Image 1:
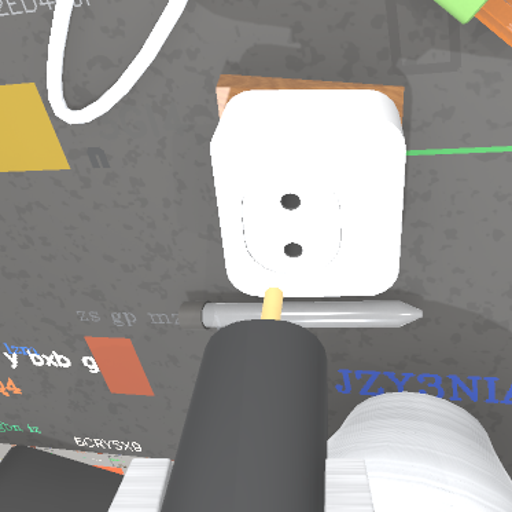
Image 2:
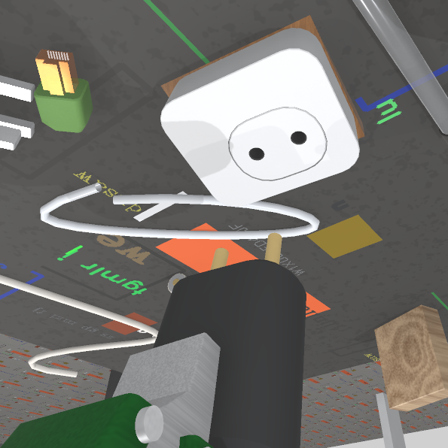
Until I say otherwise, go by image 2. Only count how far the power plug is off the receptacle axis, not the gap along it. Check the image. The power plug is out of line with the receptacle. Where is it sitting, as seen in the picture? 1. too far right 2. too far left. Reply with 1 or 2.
2
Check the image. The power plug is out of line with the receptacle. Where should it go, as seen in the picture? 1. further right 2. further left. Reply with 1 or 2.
1
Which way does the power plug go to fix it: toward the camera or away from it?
Toward the camera, 3.8 mm.
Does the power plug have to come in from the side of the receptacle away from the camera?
Yes
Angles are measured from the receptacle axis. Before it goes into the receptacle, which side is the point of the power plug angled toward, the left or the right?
It's angled toward the right.
